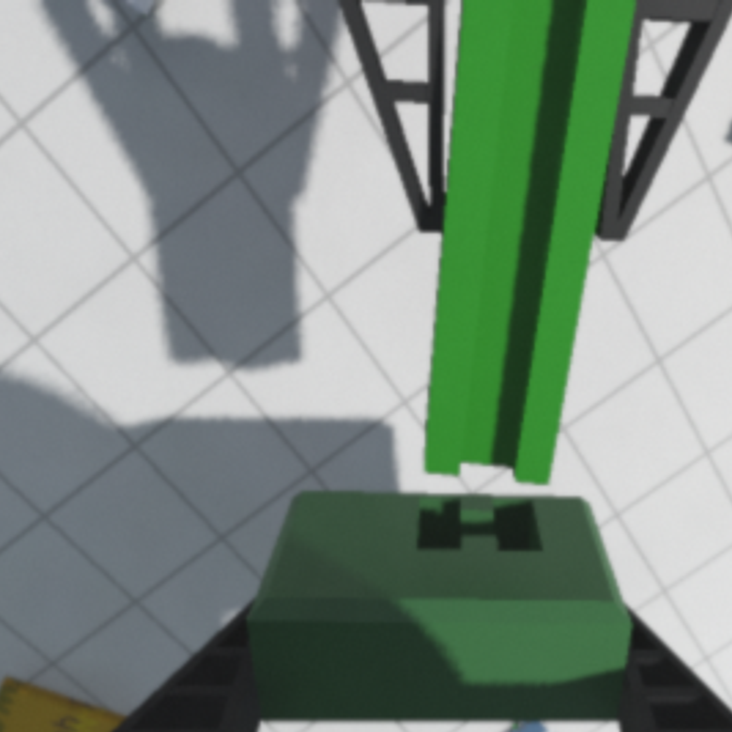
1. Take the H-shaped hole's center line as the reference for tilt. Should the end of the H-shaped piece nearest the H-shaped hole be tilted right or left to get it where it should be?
right
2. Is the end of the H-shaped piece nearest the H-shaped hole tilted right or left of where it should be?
left
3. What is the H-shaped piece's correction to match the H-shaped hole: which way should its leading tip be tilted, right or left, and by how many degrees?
Right, 5 degrees
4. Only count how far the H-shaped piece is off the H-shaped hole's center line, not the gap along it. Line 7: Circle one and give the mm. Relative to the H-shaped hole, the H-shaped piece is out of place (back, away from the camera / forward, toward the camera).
Forward, toward the camera, 6 mm
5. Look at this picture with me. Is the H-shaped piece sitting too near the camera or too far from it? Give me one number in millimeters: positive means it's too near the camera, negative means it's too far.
+6 mm
